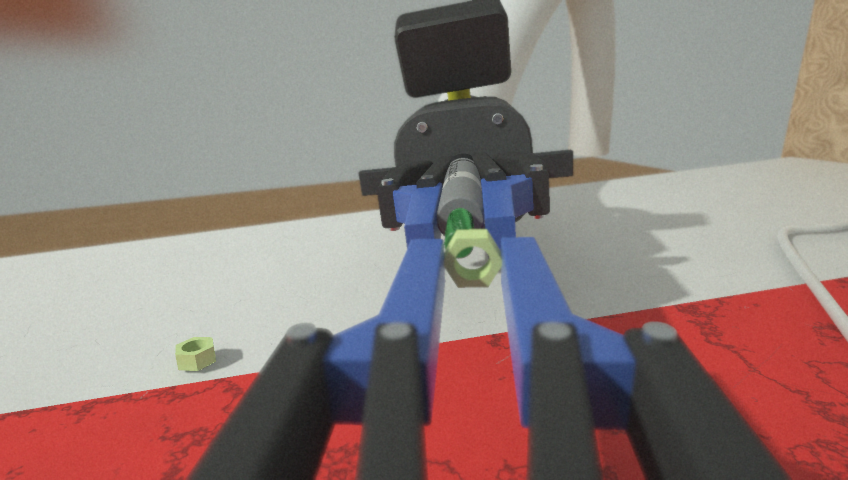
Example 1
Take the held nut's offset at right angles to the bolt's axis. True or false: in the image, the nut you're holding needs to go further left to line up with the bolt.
True

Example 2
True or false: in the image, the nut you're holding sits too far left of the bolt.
False

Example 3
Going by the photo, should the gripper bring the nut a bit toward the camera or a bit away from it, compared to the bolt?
A bit toward the camera, 0.8 mm.
